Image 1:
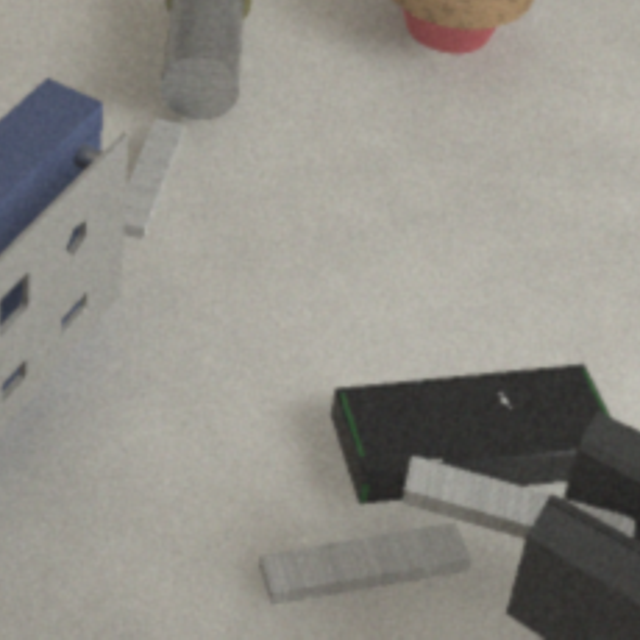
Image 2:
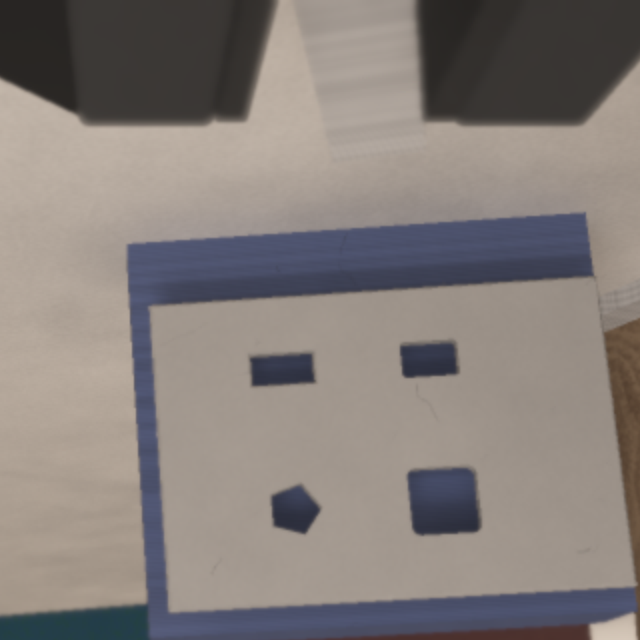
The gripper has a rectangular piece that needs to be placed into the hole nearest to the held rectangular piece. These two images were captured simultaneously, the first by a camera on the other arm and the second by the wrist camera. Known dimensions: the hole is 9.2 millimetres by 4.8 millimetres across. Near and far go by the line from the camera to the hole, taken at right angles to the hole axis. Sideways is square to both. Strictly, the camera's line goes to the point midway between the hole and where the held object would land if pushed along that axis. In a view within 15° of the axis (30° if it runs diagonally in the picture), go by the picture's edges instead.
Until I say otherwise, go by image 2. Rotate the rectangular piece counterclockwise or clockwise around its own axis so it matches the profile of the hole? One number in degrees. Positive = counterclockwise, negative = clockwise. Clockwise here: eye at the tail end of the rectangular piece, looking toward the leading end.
3

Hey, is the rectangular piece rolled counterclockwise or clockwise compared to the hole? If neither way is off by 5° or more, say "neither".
neither

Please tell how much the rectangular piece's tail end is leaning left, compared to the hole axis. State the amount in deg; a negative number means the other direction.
13

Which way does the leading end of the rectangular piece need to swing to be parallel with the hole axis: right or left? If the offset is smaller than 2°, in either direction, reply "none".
left

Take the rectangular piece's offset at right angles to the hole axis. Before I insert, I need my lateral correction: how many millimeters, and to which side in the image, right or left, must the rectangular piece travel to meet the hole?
2 mm, left

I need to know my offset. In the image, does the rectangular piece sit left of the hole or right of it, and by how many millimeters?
Right of it, 2 mm

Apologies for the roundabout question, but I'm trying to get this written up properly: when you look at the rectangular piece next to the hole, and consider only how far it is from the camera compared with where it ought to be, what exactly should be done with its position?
Move it farther from the camera

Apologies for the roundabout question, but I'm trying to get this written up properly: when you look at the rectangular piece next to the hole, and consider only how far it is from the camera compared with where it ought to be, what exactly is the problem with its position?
It's too close to the camera

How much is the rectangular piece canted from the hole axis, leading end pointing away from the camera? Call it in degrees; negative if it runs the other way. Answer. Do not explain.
6

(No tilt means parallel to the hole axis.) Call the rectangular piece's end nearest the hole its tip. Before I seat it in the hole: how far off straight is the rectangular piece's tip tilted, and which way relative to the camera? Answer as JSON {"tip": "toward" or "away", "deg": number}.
{"tip": "away", "deg": 6}
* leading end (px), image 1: (407, 479)
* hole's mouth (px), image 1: (74, 314)
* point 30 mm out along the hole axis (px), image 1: (198, 379)
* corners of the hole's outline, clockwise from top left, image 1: (87, 291), (86, 308), (61, 336), (62, 319)
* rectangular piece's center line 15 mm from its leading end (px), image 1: (489, 503)
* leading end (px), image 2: (378, 137)
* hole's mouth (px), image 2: (282, 367)
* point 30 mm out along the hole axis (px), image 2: (308, 292)
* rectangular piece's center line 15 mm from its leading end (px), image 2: (364, 52)
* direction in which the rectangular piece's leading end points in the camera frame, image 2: [0.29, 0.15, 0.94]
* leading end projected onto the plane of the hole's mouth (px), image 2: (286, 388)
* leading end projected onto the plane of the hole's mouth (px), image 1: (73, 304)

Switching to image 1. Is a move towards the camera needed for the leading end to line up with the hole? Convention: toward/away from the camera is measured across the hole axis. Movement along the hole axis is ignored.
no

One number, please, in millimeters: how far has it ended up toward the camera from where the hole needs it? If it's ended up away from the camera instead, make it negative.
+3 mm
